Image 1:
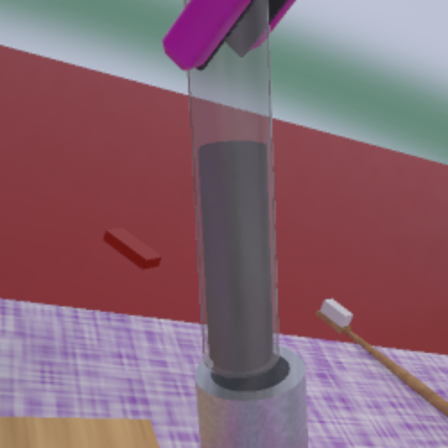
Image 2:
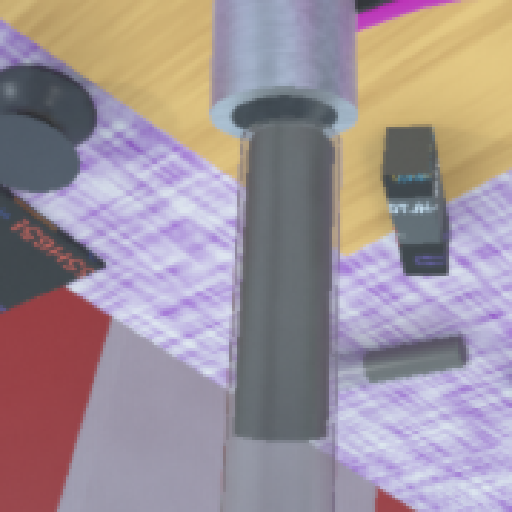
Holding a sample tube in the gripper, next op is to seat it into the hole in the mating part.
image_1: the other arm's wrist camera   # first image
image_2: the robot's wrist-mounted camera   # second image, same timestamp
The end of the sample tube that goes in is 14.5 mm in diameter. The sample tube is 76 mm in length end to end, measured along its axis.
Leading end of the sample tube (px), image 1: (241, 361)
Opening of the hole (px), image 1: (250, 369)
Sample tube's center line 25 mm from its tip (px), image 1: (236, 236)
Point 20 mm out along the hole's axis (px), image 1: (244, 273)
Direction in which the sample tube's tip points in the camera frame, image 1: [0.03, 0.98, 0.22]
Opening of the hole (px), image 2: (284, 117)
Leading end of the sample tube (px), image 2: (291, 134)
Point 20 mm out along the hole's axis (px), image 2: (284, 252)
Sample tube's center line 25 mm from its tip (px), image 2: (285, 306)
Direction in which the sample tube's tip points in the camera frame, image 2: [0.02, -0.92, 0.39]
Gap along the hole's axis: 2.2 mm
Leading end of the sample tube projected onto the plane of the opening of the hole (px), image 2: (291, 120)
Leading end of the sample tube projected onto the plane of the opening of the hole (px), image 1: (242, 371)

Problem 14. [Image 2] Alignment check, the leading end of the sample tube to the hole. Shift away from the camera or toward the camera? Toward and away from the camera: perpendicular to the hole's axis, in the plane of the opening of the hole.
Toward

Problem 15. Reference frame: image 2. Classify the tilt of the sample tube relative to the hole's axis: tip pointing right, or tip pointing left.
Right

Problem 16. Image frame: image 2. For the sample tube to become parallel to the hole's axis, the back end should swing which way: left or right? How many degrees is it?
2° right

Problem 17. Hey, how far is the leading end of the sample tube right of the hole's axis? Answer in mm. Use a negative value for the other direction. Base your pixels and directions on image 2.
1.1

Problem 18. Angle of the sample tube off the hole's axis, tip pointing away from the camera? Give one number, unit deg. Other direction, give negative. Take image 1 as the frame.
-2
